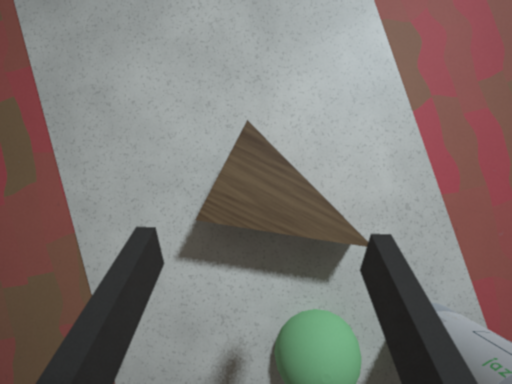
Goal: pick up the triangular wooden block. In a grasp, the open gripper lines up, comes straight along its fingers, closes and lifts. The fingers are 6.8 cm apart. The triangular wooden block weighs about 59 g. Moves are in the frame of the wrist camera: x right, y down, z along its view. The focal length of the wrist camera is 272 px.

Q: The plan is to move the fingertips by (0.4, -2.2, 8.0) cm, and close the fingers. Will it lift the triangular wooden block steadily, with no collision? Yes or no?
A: No
